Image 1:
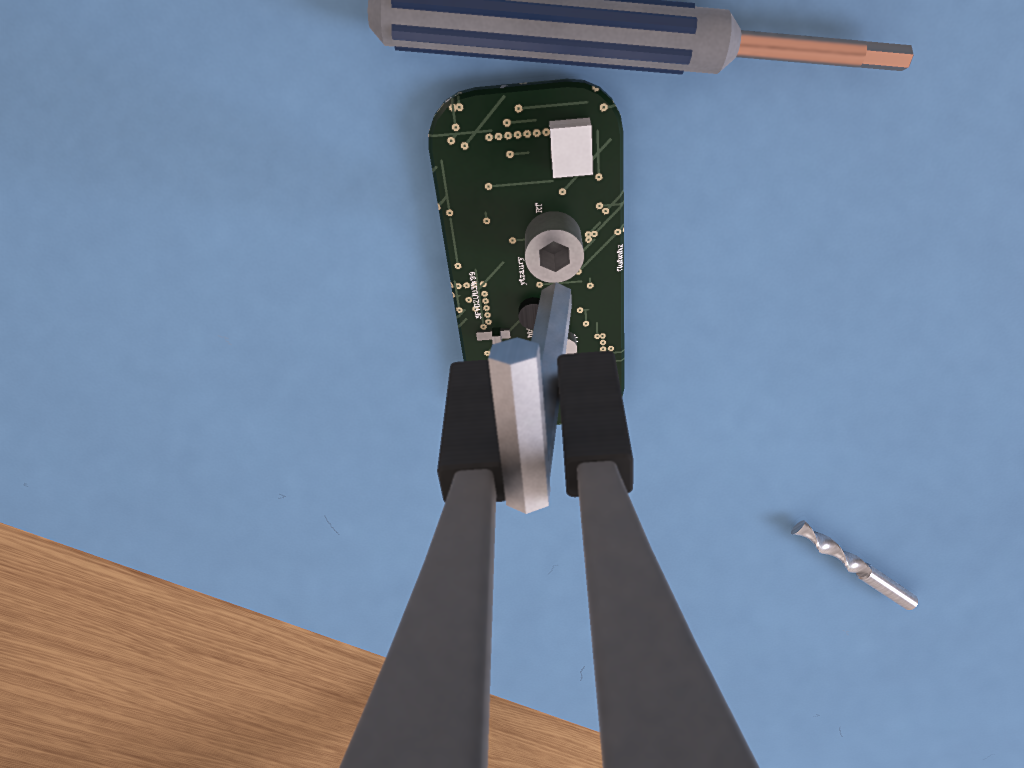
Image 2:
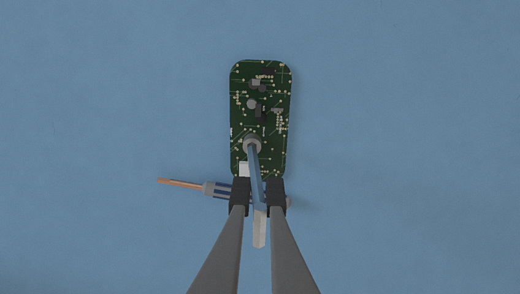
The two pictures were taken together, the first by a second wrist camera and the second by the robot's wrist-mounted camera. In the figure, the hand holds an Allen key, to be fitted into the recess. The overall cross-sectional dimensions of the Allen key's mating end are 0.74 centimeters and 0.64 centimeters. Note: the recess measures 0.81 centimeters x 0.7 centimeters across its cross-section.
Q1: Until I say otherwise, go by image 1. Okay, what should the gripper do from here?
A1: Tilt the Allen key's tail end 6° right and 6° farther from the camera, pivoting on its tip. Shift the Allen key 3.4 mm closer to the camera. Then slide it straight in.
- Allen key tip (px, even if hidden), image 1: (556, 296)
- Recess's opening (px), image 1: (554, 256)
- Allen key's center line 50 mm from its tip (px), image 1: (535, 427)
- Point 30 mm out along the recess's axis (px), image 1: (560, 327)
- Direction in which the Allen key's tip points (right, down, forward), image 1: [0.12, -0.54, 0.84]
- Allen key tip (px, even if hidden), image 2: (251, 149)
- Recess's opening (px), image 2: (251, 146)
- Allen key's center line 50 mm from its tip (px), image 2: (257, 195)
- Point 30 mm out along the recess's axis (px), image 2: (250, 165)
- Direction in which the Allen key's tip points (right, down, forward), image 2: [-0.10, -0.49, 0.87]
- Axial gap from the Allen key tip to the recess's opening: 12.2 mm
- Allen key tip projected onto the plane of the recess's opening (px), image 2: (252, 142)
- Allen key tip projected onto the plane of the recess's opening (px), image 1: (554, 269)
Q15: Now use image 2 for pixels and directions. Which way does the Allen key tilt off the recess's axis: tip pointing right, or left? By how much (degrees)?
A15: Left, 6°
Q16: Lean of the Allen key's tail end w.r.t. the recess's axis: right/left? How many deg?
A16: Right, 6°
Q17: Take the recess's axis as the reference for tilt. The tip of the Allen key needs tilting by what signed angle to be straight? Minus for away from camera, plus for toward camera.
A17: -5°
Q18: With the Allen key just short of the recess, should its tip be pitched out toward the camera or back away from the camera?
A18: Back away from the camera
